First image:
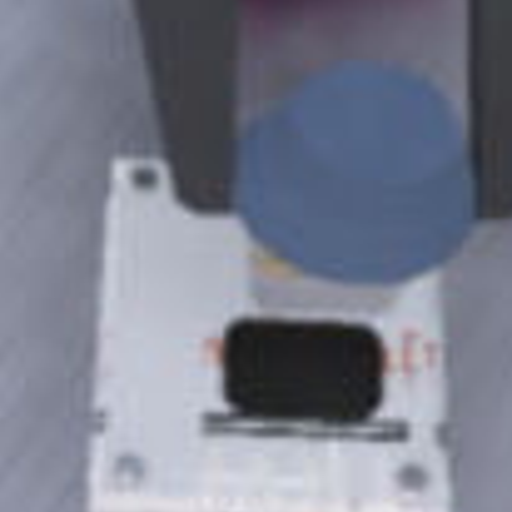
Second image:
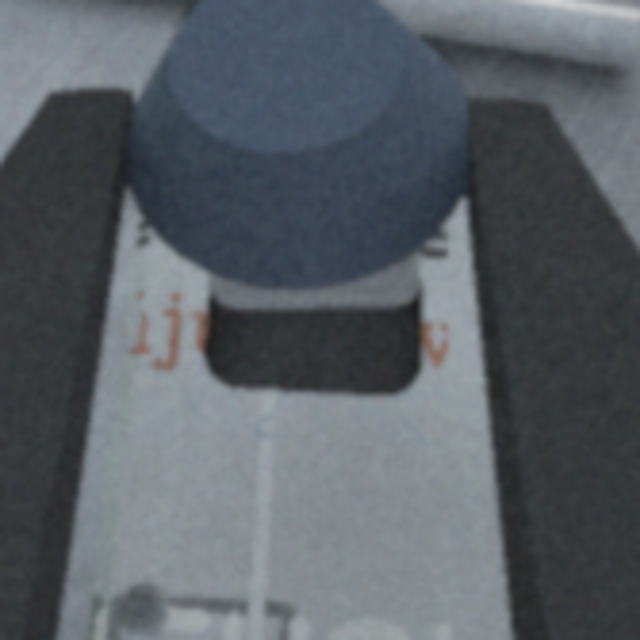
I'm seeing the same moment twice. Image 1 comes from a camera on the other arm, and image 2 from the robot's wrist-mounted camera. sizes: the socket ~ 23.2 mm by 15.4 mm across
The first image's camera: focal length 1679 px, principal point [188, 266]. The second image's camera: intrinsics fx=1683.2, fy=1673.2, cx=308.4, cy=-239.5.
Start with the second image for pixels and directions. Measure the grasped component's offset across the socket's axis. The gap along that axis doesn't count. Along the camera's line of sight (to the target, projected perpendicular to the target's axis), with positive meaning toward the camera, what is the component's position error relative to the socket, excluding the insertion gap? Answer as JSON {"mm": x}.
{"mm": 2.5}
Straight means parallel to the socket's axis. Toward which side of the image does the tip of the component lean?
Right
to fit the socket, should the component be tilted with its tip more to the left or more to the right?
left
